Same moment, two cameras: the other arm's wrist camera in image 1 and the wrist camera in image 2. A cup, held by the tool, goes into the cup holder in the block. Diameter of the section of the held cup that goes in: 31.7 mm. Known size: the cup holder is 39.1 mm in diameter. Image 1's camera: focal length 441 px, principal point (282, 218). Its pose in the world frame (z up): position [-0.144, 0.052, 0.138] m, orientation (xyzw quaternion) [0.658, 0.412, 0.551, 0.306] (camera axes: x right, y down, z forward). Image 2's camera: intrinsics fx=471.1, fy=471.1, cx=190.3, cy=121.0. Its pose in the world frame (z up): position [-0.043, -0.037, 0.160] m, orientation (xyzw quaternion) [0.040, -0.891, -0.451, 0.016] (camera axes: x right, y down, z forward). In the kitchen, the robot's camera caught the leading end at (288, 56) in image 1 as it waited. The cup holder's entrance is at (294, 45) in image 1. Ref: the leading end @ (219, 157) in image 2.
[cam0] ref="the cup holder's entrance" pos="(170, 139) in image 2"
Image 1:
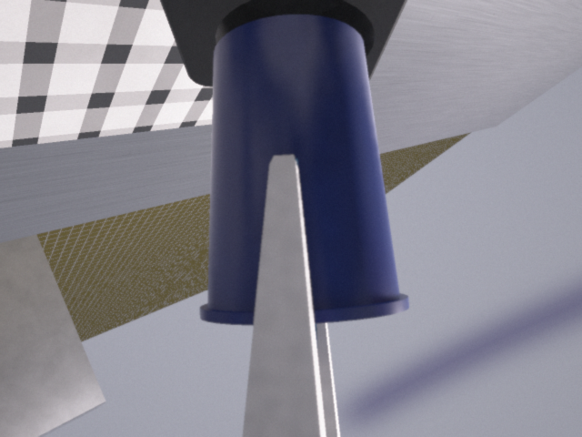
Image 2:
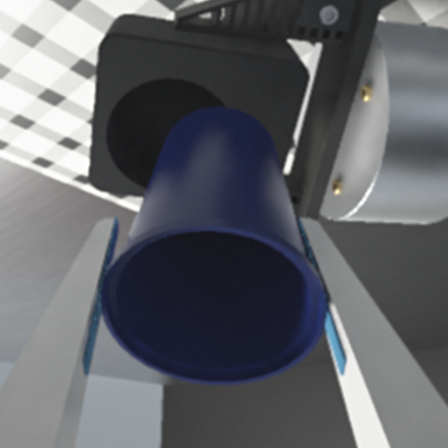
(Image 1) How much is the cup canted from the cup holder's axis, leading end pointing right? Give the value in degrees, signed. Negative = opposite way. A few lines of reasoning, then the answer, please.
Leading end at (288, 56)
10 mm back along its center line: (291, 101)
If it were straight, that would be at (288, 100)
The difference has a component of 2.7 px right
At about 4.76 px/mm, that's 2.7 / 4.76 = 0.6 mm
Its rear end leans asin(0.6 / 10) = 3° that way, so its leading end points left
Answer: -3
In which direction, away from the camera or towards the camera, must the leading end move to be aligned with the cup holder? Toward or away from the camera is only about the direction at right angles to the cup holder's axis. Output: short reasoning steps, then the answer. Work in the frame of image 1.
Image 1: leading end at (288, 56), cup holder at (294, 45)
Image 2: leading end at (219, 157), cup holder at (170, 139)
Let g be the gap along the axis, d the offset away from image 1's camera, and s the offset to the right in image 1
s ≈ -1.4 mm
In image 1 it looks 2.2 mm out along the axis: 0.85 g + 0.52 d = 2.2
In image 2 it looks 14.1 mm across the axis (right is positive): -1.0 d - 0.02 s = 14.1
Solving: g = 11.2 mm, d = -14.1 mm
Answer: away
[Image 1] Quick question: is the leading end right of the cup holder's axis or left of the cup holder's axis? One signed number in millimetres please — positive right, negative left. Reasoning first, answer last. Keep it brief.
Leading end at (288, 56), cup holder at (294, 45)
Gap along the axis ≈ 11.0 mm
Pushed straight in, it lands at (288, 9)
Its miss has a component of 6.2 px left
Scale that way ≈ 4.29 px/mm
Offset = 6.2 / 4.29 = 1.4 mm
Answer: -1.4
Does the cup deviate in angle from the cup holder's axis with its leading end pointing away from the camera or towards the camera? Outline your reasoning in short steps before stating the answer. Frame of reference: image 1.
If it were straight, the cup would be seen about 60° from end-on
It's seen about 64° from end-on
Its rear end leans 64 - 60 = 4° away from the camera, so its leading end points towards the camera
Answer: towards
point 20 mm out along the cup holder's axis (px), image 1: (295, 121)
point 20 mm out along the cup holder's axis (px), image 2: (167, 173)
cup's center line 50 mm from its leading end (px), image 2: (212, 299)
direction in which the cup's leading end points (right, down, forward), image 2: [0.08, -0.47, 0.88]
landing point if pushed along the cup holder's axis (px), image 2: (217, 139)
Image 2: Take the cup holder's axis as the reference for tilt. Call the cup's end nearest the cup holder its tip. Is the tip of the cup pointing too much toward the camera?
Yes
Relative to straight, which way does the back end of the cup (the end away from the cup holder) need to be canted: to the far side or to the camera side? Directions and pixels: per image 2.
Camera side
